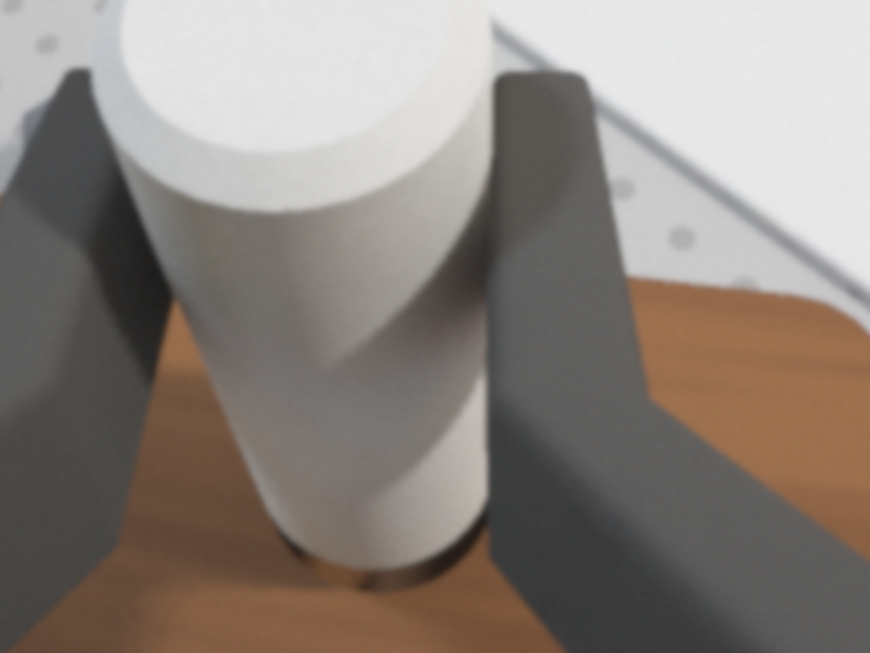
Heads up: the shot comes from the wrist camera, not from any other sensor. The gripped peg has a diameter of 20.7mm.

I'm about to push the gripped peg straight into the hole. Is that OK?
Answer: Yes. It's lined up and straight, so slide it straight in.
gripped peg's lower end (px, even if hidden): [376, 464]
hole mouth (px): [381, 484]
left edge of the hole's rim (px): [270, 509]
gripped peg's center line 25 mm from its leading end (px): [349, 342]
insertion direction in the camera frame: [0.00, 0.65, 0.76]
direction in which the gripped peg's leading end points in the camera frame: [-0.01, 0.65, 0.76]
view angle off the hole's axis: 21°
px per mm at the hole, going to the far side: 10.1
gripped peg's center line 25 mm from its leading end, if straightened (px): [345, 341]
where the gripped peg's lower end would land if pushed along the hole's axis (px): [381, 484]
